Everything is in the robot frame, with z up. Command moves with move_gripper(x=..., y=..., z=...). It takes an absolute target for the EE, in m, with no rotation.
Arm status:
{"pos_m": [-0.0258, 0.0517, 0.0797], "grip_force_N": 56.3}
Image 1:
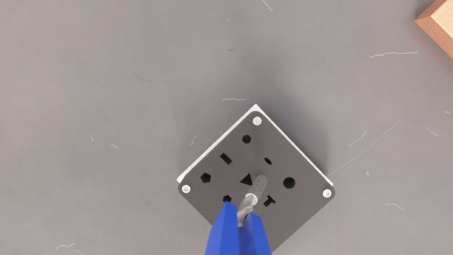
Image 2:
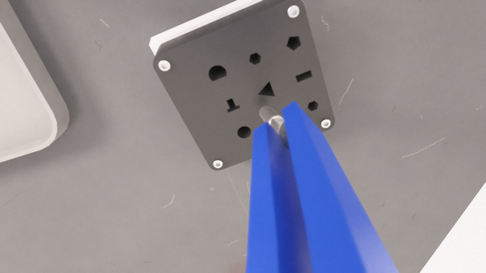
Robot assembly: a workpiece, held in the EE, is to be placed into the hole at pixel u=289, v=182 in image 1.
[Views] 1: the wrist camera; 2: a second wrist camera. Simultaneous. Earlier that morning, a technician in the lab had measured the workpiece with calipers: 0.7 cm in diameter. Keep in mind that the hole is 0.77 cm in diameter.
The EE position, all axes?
[-0.0258, 0.0517, 0.0797]
